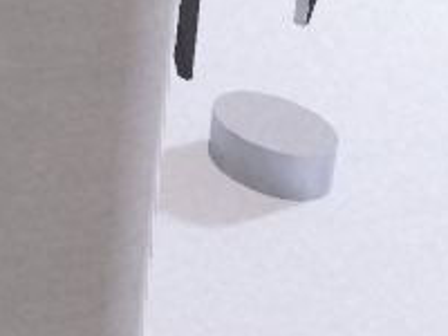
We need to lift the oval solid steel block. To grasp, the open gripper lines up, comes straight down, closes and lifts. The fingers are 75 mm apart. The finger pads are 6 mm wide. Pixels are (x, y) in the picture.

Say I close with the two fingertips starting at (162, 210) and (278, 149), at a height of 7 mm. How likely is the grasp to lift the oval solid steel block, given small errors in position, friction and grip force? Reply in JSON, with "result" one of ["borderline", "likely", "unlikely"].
{"result": "unlikely"}
